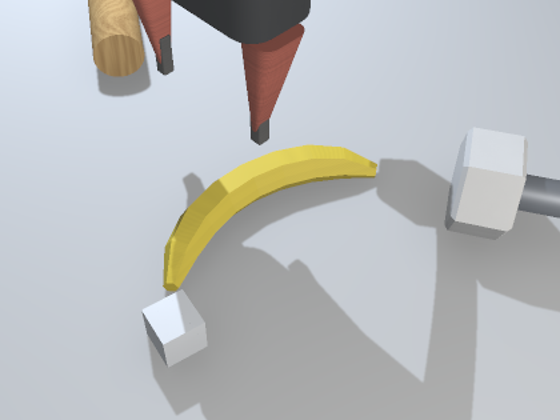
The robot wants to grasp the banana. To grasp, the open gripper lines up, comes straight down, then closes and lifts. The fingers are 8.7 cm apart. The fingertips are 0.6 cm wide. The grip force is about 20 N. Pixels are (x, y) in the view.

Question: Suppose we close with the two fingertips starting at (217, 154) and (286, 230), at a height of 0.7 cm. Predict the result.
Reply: It's held firmly, and lifts cleanly.
